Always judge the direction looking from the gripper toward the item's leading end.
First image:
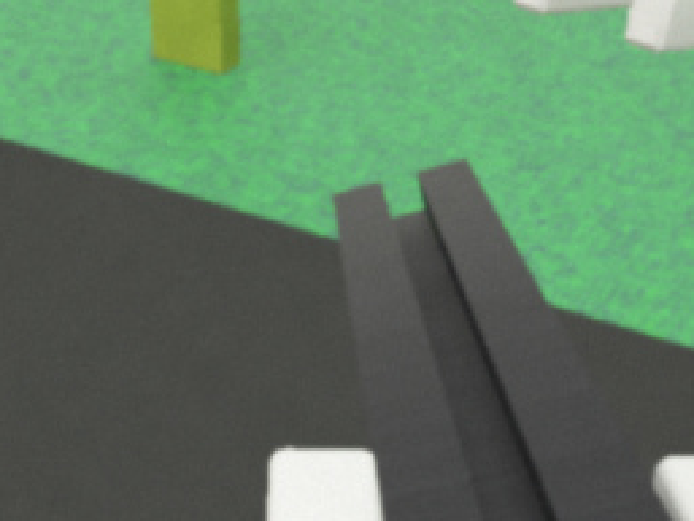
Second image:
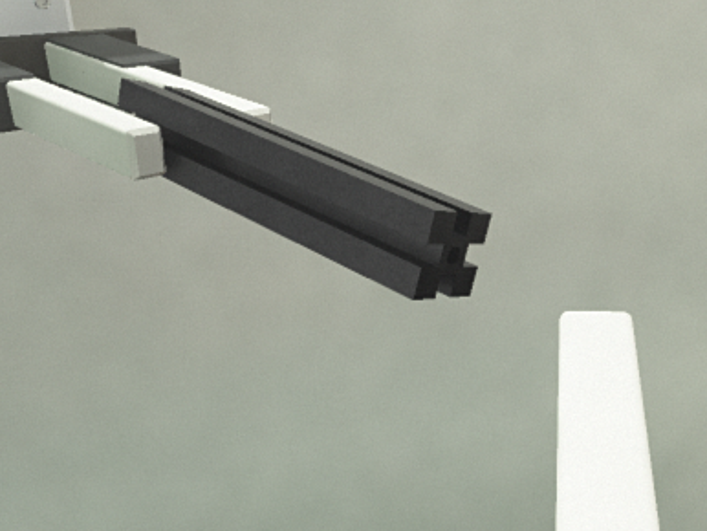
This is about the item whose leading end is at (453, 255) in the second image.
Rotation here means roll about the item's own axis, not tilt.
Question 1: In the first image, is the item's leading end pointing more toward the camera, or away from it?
away
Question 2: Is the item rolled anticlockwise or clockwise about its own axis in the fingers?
anticlockwise
